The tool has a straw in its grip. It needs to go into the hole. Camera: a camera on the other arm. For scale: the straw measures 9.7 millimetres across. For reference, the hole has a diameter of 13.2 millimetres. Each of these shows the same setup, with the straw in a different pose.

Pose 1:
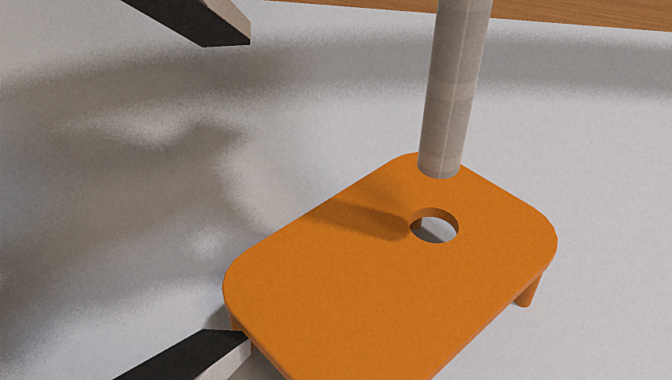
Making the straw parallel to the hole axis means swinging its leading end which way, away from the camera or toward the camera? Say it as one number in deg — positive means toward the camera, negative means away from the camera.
0.0
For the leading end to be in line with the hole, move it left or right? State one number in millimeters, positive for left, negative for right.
-1.4
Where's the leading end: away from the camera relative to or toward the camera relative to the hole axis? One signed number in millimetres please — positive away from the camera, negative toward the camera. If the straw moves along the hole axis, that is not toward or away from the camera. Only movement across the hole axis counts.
-4.9

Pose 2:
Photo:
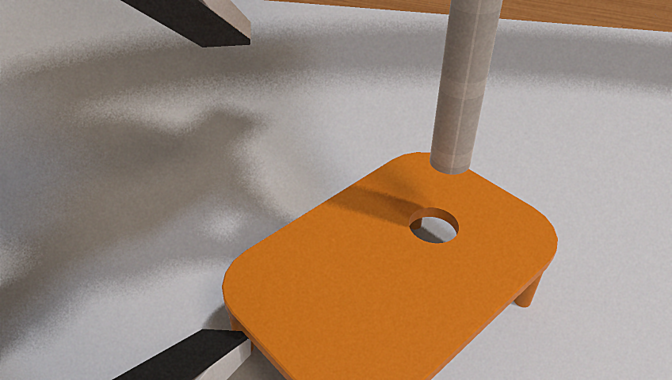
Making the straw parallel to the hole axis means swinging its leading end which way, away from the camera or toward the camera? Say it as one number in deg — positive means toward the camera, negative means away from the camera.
-1.1
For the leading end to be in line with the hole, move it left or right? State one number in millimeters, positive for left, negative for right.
1.2
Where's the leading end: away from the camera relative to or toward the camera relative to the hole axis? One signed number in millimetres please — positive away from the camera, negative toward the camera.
1.3

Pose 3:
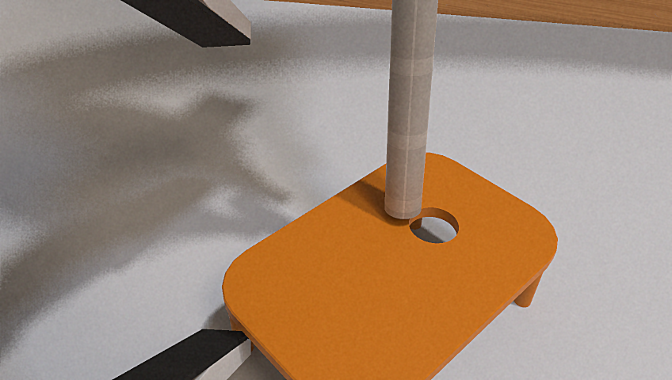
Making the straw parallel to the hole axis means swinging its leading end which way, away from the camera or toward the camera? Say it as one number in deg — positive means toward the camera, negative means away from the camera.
-8.7
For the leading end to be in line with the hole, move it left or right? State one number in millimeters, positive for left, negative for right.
-8.7
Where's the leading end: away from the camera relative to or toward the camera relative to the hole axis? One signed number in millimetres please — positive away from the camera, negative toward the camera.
1.9

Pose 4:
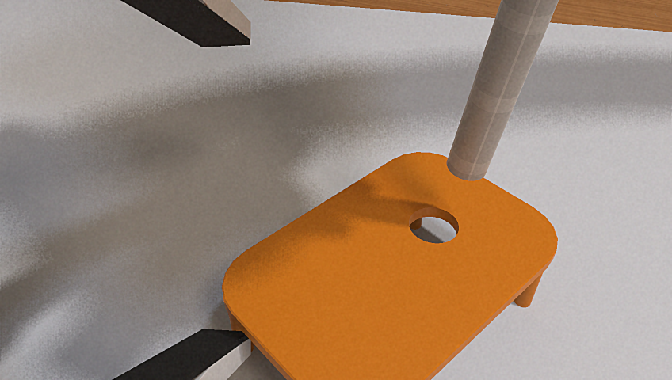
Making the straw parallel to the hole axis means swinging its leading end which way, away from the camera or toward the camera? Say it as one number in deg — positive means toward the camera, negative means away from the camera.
3.2
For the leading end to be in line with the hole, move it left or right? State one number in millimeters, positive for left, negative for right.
5.2
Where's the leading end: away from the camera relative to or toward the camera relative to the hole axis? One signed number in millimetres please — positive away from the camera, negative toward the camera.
1.9
